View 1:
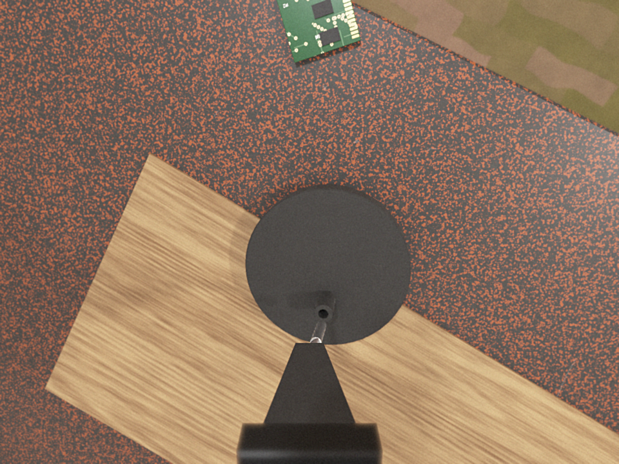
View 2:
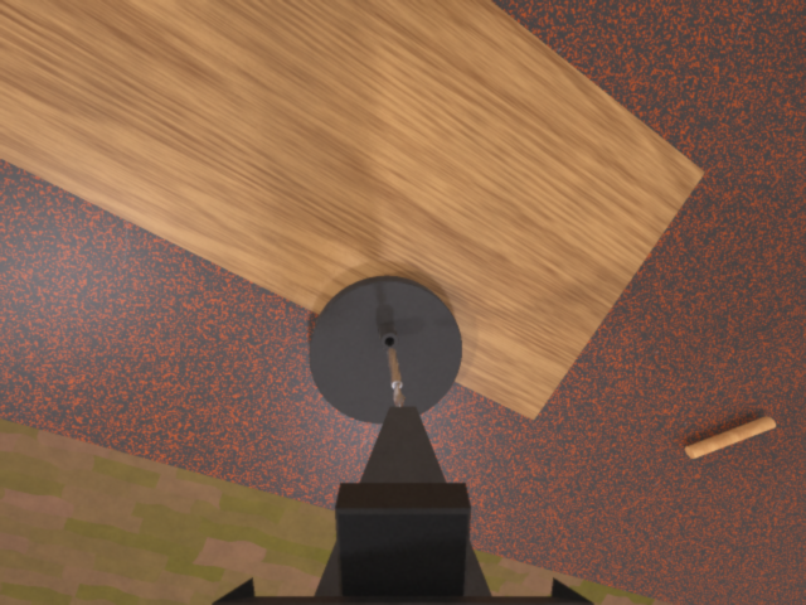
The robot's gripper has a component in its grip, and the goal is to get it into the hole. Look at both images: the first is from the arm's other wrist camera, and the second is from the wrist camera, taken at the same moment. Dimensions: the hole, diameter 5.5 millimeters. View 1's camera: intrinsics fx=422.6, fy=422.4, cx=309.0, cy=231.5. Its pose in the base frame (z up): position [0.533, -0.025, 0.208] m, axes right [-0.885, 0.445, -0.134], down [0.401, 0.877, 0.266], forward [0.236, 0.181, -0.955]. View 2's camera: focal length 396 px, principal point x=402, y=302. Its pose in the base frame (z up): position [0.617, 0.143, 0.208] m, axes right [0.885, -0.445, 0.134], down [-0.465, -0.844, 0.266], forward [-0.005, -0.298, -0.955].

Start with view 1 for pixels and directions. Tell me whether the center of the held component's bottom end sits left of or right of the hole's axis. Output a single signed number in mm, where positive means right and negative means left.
0
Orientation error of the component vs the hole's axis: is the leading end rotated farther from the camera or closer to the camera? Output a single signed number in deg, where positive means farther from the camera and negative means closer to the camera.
+12
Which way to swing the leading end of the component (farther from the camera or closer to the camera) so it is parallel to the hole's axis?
Closer
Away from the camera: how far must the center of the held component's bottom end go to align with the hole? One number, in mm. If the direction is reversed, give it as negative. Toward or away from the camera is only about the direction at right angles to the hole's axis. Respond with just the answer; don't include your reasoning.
+1
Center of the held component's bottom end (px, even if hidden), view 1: x=321, y=325
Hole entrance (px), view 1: x=323, y=314
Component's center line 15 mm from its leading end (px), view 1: x=318, y=333
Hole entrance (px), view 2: x=389, y=341
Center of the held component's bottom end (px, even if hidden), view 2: x=391, y=351
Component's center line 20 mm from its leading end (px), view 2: x=395, y=374
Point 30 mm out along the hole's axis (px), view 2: x=396, y=363
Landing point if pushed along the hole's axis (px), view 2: x=388, y=342
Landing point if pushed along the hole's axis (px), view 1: x=324, y=313
